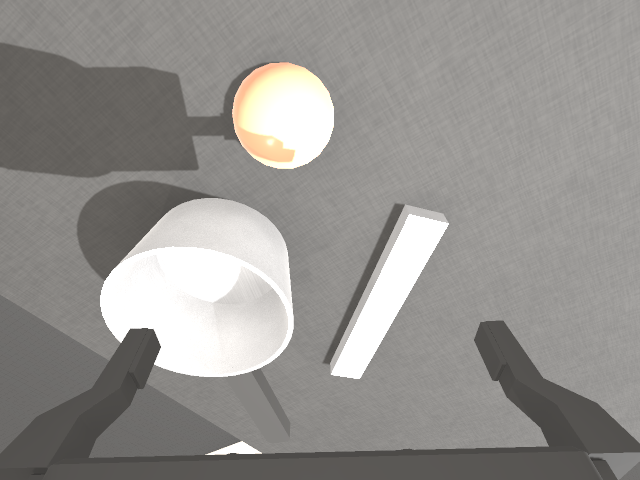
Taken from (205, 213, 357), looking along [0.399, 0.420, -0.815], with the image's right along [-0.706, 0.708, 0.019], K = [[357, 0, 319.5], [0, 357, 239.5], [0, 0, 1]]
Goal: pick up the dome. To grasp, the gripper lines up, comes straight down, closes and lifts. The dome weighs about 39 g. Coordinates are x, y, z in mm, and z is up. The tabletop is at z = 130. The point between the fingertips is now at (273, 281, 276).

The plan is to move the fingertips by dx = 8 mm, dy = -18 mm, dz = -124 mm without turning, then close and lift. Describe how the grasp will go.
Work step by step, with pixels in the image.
Open fingertips: (196, 166) and (373, 163)
Their height above the table: 22 mm
Way in: clear.
The fingers overlap it by 4 mm from their tips.
They meet a corner or a slope.
That's too steep for friction to hold.
Answer: It slips out as the fingers close.
